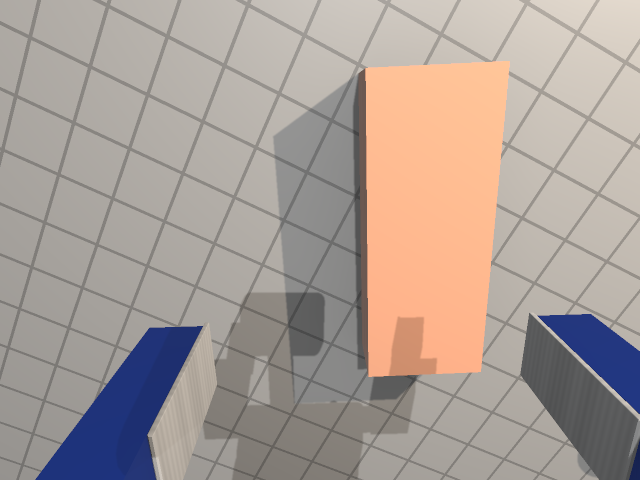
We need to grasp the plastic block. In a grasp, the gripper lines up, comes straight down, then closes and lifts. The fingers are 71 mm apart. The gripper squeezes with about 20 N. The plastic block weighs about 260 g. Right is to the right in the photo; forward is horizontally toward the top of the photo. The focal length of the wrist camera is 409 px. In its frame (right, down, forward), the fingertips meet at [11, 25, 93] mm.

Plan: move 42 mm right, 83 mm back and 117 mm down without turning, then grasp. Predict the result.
It's held firmly, and lifts cleanly.

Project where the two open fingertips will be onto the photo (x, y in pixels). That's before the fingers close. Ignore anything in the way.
[349, 359] and [475, 355]
